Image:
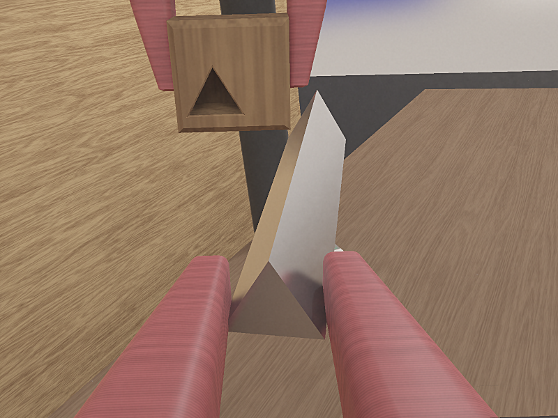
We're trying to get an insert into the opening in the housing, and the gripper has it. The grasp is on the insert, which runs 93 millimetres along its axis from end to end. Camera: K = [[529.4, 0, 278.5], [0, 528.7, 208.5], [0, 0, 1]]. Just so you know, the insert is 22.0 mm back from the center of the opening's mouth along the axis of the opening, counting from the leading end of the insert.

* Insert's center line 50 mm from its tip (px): (299, 195)
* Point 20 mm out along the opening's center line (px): (209, 113)
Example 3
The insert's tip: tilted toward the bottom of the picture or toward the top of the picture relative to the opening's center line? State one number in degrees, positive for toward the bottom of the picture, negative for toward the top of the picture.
-5
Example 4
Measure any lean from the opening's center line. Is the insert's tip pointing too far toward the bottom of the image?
No
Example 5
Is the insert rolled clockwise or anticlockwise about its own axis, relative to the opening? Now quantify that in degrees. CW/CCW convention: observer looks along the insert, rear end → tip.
0°
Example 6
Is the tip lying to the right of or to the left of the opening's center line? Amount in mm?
Right, 35.0 mm
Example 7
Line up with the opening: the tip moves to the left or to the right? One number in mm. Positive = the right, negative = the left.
-35.0
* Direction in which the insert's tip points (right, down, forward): [0.15, -0.50, 0.86]
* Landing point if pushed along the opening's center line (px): (311, 106)
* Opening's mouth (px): (214, 99)
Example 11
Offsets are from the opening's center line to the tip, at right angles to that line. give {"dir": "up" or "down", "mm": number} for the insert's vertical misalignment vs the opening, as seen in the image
{"dir": "down", "mm": 2.6}
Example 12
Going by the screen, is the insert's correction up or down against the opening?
The correction is up on the screen.
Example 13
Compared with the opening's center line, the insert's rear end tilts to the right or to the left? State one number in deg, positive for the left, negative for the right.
+10
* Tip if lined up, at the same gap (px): (208, 115)
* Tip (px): (316, 122)
